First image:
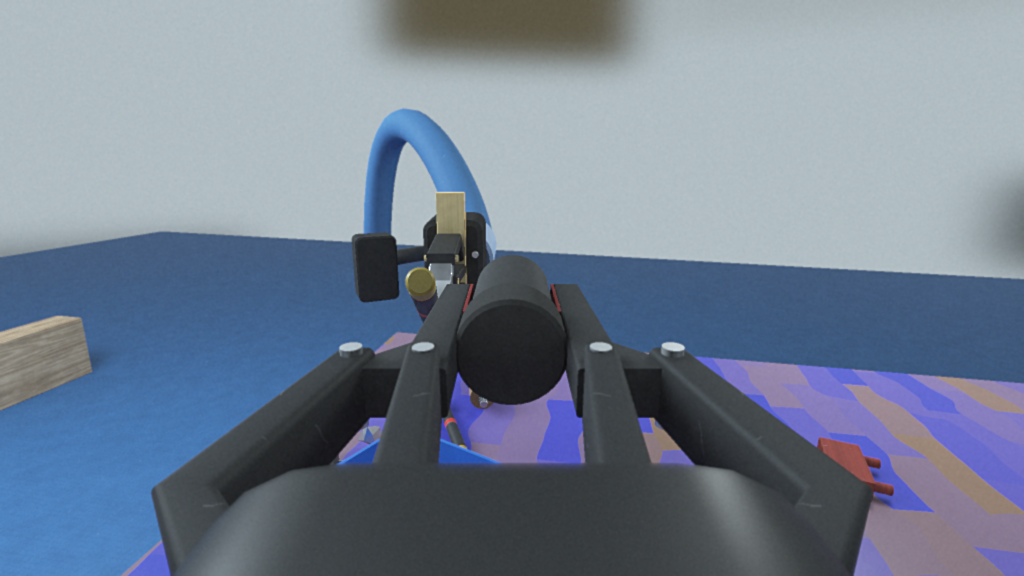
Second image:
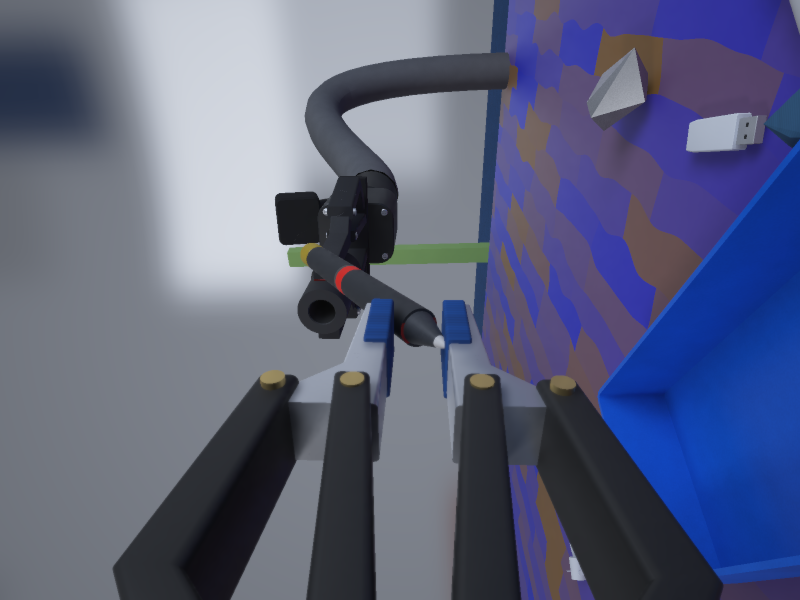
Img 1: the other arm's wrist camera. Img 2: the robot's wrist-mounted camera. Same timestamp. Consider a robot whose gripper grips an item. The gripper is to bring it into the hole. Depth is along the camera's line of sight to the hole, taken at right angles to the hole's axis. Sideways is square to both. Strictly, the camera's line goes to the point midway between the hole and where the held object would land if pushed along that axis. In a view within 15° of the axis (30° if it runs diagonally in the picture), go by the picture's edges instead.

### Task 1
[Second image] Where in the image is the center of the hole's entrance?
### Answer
[322, 312]
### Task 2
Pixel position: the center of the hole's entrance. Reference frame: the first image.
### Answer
[512, 289]
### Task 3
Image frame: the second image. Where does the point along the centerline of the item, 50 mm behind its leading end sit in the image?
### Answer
[347, 278]
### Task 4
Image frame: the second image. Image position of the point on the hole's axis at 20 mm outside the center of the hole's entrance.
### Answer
[313, 331]
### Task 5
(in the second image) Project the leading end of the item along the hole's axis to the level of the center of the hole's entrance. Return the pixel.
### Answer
[314, 248]
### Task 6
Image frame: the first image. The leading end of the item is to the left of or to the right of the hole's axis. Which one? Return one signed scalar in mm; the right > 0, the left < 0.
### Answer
-31.9
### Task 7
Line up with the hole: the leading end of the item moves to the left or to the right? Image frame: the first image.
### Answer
Right
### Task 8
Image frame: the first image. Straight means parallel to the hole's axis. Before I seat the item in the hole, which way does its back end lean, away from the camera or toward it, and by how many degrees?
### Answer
Away from the camera, by 28 degrees.
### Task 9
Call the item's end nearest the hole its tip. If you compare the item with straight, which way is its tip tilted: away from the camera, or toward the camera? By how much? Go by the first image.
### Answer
Toward the camera, 28 degrees
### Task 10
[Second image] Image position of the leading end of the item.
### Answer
[311, 254]
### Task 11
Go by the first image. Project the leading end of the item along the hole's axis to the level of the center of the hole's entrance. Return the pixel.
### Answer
[416, 286]
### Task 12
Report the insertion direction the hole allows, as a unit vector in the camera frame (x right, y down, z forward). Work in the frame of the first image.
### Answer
[-0.01, 0.28, -0.96]
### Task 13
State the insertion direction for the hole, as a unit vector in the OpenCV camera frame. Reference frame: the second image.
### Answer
[0.03, -0.43, 0.90]
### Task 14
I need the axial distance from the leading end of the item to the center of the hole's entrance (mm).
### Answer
7.5 mm
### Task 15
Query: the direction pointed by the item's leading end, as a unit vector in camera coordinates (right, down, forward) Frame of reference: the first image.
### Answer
[0.12, -0.19, -0.97]
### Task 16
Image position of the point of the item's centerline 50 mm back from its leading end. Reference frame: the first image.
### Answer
[426, 303]
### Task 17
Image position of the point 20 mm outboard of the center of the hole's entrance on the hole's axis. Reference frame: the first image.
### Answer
[512, 275]
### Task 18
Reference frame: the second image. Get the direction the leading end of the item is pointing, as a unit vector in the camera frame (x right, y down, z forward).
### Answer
[-0.44, -0.27, 0.86]
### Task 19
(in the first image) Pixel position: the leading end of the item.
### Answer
[420, 281]
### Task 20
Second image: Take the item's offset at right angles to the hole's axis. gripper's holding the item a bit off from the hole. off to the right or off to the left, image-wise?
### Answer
to the left
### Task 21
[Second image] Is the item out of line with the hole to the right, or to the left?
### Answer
left
